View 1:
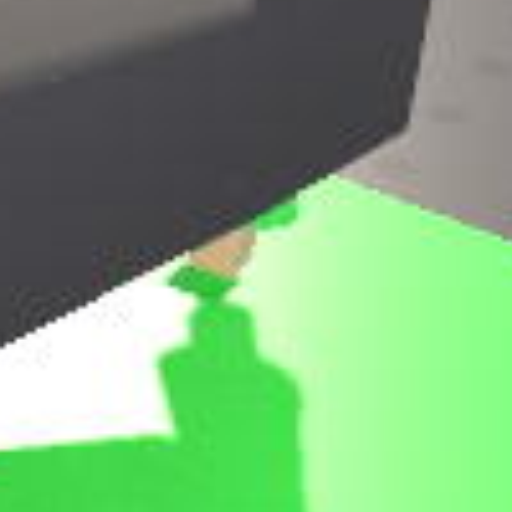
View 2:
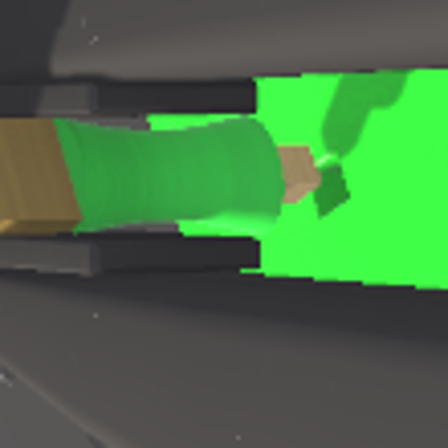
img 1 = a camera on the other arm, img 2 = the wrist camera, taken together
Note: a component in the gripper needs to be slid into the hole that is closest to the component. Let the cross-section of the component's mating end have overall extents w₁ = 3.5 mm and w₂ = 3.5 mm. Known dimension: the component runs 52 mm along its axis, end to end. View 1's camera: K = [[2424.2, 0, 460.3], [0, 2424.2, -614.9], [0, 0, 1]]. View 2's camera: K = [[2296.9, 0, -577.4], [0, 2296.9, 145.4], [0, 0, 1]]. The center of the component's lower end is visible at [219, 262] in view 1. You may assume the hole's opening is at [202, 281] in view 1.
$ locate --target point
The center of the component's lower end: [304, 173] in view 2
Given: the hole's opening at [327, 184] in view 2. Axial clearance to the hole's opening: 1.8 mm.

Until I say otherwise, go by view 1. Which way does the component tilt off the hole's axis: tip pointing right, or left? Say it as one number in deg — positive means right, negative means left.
0
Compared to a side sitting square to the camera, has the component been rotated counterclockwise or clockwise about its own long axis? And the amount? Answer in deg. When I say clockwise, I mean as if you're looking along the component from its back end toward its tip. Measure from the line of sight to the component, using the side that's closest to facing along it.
Unclear from this view: somewhere between 43 degrees clockwise and 3 degrees counterclockwise. A closer look or another angle would help.
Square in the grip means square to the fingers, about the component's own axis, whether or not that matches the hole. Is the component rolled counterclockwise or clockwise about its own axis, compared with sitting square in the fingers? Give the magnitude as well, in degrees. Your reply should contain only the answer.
Counterclockwise, 29 degrees
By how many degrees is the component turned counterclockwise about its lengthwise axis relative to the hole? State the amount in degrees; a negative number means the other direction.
3
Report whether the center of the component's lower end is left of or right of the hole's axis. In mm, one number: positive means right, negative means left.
1
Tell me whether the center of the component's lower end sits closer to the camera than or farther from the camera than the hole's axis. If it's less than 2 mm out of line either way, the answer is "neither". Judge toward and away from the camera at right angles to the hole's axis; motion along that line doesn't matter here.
neither
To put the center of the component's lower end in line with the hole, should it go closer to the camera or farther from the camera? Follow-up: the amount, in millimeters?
0 mm
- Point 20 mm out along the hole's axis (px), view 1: [249, 12]
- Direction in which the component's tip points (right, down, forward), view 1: [-0.18, 0.97, 0.14]
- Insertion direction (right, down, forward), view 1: [-0.18, 0.97, 0.14]
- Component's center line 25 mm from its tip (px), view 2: [24, 177]
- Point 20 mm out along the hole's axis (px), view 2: [106, 188]
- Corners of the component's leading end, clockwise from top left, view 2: [285, 164], [309, 143], [323, 182], [299, 202]
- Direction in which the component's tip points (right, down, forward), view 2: [0.97, -0.01, 0.26]
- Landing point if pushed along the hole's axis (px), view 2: [324, 173]
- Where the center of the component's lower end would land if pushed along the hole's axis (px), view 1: [215, 286]
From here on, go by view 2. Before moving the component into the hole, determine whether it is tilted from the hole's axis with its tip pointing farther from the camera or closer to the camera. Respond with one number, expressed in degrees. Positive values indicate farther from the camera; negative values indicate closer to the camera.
0
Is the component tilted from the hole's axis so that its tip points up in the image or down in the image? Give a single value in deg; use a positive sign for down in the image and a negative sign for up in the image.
0
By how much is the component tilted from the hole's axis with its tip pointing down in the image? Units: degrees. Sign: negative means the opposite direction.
0
